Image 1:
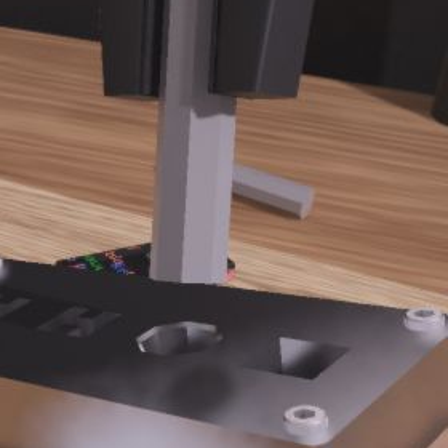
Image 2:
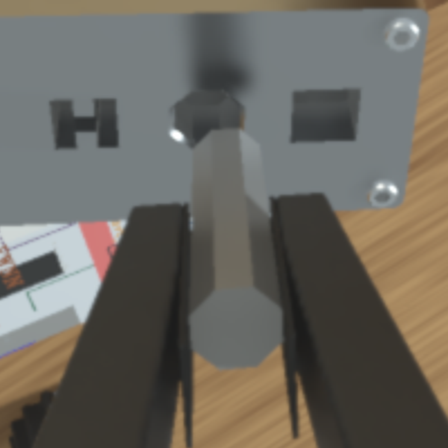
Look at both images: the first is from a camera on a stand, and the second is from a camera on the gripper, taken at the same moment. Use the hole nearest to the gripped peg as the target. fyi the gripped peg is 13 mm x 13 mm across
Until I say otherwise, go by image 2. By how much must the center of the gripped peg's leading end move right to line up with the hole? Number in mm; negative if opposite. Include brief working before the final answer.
Tip at (227, 160), hole at (207, 120)
Gap along the axis ≈ 12.3 mm
Pushed straight in, it lands at (224, 119)
Its miss has a component of 17.3 px right
Scale that way ≈ 4.94 px/mm
Offset = 17.3 / 4.94 = 3.5 mm
Final answer: -3.5
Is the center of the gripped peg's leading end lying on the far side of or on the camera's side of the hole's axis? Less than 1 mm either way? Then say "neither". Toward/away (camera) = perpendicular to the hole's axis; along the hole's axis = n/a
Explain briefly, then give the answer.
Image 2: tip at (227, 160), hole at (207, 120)
Image 1: tip at (187, 280), hole at (178, 338)
Let g be the gap along the axis, d the offset away from image 2's camera, and s the offset to the right in image 2
s ≈ 3.5 mm
In image 2 it looks 8.0 mm out along the axis: 0.64 g + 0.77 d - 0.01 s = 8.0
In image 1 it looks 10.5 mm out along the axis: 0.92 g - 0.32 d - 0.22 s = 10.5
Solving: g = 12.3 mm, d = 0.2 mm
Final answer: neither
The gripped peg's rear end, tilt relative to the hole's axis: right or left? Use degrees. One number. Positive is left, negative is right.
0
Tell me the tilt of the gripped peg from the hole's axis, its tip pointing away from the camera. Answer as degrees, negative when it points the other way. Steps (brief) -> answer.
If it were straight, the gripped peg would be seen about 42° from end-on
It's seen about 24° from end-on
Its rear end leans 42 - 24 = 18° towards the camera, so its tip points away from the camera
Final answer: 18
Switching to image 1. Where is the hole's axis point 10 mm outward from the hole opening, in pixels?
(172, 289)
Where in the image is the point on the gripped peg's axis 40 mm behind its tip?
(199, 61)
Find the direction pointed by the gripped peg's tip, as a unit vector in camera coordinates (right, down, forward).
[-0.04, 1.00, 0.09]
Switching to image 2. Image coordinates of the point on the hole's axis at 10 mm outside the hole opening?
(208, 152)
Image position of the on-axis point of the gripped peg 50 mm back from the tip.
(234, 294)
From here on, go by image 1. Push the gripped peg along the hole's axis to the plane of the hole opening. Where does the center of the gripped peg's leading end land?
(194, 340)
